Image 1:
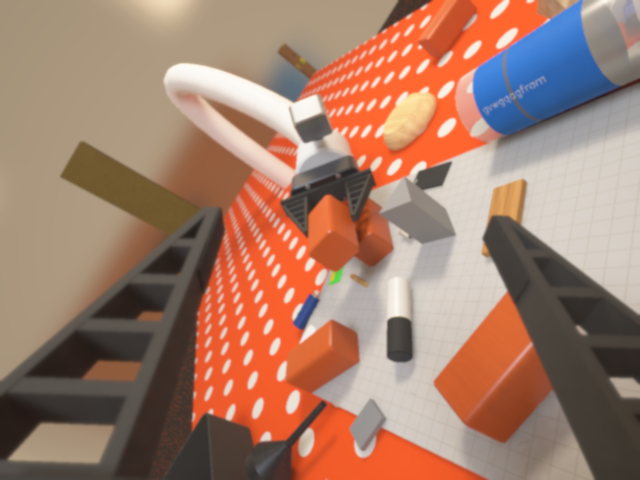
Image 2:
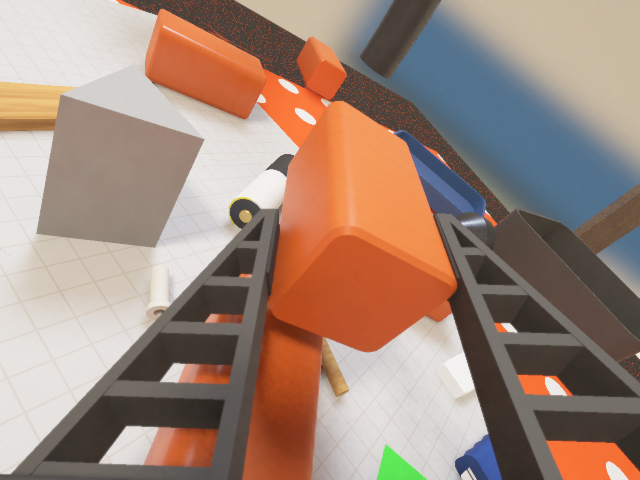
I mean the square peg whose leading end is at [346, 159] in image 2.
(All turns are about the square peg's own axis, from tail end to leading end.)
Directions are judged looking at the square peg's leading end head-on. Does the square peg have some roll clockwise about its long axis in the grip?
no
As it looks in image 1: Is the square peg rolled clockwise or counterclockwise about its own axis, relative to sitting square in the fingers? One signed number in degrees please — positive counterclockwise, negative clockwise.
+31
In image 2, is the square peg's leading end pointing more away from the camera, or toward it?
away
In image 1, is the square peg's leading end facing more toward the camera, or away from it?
toward
